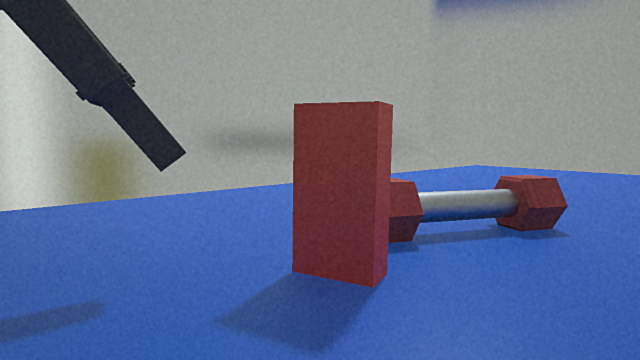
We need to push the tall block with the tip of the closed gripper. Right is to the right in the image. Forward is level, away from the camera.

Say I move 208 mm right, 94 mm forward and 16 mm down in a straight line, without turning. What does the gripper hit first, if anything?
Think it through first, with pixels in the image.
Path of the gripper's tip: (174, 161) to (493, 179)
Height above the table: 62 mm to 46 mm
After 66 mm, a finger hits the tall block at (305, 160).
Answer: The tall block
